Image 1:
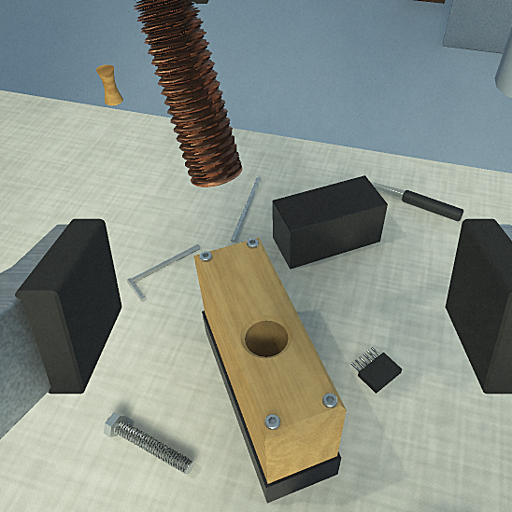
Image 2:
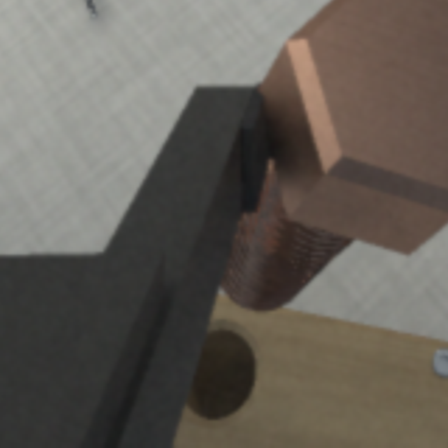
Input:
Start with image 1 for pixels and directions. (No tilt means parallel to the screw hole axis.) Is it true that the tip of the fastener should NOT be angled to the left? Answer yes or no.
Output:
no

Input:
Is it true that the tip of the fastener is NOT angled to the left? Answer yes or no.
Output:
yes

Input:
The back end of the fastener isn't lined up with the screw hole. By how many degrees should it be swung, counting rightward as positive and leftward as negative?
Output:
+10°

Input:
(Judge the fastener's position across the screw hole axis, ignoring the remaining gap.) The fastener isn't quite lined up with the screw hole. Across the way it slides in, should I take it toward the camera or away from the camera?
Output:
toward

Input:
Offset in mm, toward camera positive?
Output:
-15.3 mm

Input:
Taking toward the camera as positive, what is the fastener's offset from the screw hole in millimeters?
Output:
-15.3 mm

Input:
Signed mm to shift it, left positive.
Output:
-14.3 mm

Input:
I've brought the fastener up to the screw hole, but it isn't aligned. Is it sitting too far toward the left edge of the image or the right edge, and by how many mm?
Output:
The left edge, 14.3 mm

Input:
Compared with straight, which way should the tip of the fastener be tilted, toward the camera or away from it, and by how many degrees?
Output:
Away from the camera, 17°

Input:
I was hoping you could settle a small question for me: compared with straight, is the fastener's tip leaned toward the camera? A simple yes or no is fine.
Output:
Yes

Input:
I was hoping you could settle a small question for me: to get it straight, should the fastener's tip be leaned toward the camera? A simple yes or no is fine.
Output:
No
